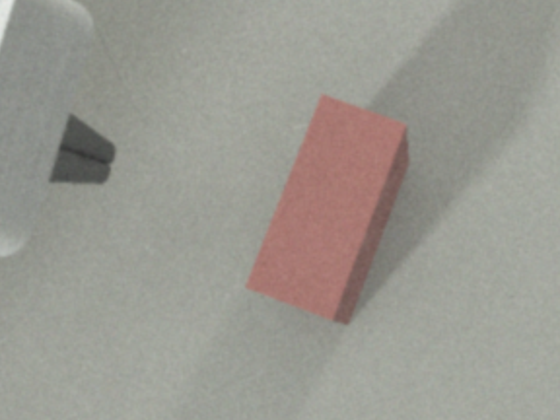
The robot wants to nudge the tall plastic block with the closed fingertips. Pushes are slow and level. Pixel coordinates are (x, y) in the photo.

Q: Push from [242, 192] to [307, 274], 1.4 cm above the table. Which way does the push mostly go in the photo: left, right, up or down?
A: down

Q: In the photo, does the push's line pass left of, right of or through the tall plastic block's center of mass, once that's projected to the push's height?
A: Left of it

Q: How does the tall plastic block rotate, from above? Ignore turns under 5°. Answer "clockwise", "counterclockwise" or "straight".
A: counterclockwise
